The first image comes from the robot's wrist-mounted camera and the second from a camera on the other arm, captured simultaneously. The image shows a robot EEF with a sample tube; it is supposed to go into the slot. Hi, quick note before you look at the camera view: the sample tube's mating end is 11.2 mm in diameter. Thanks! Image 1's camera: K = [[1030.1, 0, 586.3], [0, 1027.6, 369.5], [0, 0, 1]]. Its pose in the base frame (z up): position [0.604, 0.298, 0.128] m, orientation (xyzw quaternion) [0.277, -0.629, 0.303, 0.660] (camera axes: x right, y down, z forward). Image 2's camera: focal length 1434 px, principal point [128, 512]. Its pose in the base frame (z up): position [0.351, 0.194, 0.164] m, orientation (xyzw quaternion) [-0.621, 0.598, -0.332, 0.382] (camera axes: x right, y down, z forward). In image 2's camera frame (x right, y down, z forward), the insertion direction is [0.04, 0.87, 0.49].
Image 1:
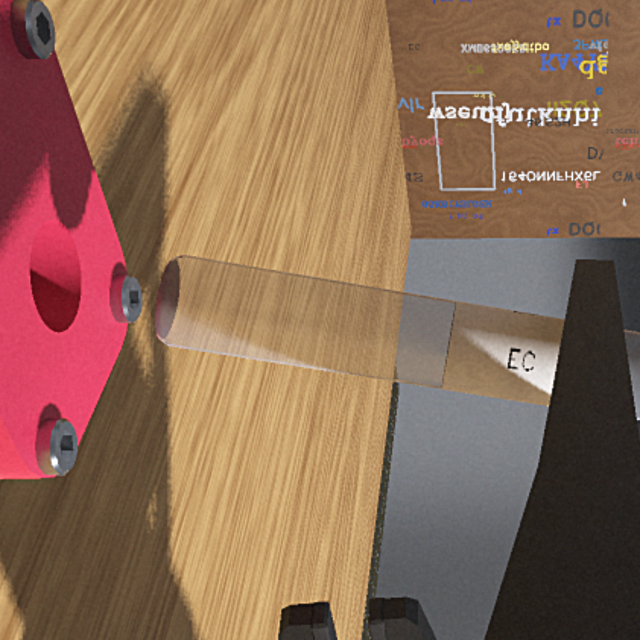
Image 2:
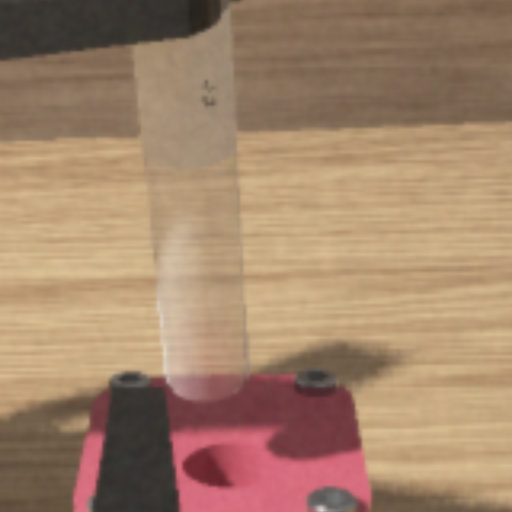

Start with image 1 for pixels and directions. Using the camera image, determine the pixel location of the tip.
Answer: [168, 299]
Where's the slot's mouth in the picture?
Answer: [57, 276]
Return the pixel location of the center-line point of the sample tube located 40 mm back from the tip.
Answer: [497, 353]
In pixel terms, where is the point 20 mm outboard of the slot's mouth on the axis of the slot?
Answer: [225, 274]
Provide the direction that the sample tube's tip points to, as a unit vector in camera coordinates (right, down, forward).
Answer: [-0.98, -0.16, -0.15]
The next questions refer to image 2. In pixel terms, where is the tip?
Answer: [207, 380]
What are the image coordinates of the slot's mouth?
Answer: [230, 464]
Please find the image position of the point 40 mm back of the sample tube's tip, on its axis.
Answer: [185, 97]
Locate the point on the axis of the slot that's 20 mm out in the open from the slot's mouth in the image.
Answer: [229, 330]
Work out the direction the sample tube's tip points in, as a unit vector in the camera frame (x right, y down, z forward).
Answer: [0.10, 0.76, 0.64]
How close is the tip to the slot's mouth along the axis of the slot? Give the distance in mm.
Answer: 14 mm
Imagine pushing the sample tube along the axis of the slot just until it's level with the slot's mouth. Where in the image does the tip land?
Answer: [209, 469]
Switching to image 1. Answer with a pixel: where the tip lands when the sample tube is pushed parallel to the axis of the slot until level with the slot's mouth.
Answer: [52, 300]
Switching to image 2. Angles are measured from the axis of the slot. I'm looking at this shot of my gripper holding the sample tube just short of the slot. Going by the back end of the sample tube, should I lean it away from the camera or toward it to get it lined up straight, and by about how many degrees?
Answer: Away from the camera, 11.2°
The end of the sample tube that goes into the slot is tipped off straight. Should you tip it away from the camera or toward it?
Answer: toward
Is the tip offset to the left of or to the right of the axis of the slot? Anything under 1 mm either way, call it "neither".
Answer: Left
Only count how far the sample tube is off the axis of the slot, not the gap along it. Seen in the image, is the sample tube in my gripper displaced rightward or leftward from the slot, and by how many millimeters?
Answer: Leftward, 3 mm
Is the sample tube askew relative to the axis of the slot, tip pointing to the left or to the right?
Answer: Right
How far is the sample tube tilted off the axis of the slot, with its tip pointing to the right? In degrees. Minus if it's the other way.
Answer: 2.7
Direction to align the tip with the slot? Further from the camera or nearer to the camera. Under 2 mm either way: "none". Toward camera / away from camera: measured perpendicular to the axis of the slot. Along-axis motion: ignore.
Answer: none
